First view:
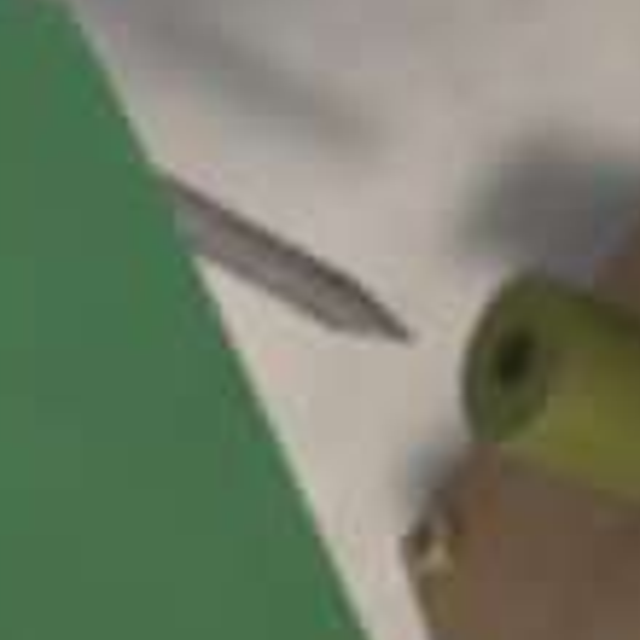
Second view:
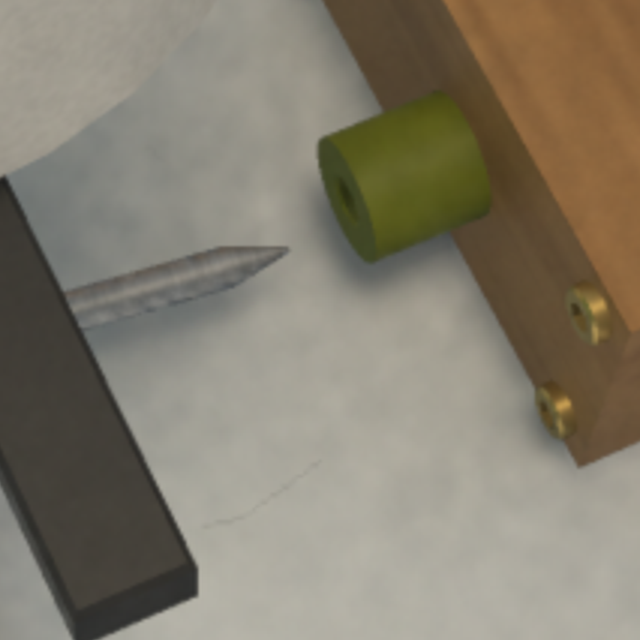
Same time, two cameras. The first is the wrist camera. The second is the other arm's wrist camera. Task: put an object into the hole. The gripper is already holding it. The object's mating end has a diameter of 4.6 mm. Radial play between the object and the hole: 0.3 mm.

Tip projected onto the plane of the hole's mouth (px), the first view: (494, 375)
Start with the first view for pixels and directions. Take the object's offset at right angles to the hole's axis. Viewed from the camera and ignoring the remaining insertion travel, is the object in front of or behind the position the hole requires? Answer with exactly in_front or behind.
behind
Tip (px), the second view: (289, 249)
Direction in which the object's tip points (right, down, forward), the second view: [0.95, -0.29, 0.15]
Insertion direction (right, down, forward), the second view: [0.90, -0.39, 0.18]
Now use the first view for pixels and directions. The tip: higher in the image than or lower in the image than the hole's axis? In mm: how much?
Lower, 2 mm
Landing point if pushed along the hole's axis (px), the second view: (356, 221)
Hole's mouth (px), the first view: (511, 354)
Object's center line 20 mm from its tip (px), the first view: (212, 231)
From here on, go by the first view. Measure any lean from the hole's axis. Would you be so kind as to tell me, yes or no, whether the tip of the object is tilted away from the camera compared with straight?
Yes
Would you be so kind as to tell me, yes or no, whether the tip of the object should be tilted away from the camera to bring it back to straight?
No
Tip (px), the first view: (410, 341)
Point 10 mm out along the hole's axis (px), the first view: (407, 310)
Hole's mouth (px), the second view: (346, 200)
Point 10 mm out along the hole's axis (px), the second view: (262, 235)
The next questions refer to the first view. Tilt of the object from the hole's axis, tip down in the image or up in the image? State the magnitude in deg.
Down, 6°
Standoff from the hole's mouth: 8 mm
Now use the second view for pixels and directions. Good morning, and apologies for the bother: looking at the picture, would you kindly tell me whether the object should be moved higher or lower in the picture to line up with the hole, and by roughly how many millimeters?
Higher, by 2 mm
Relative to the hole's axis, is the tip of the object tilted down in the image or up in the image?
Down
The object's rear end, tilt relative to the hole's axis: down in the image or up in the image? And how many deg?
Up, 6°
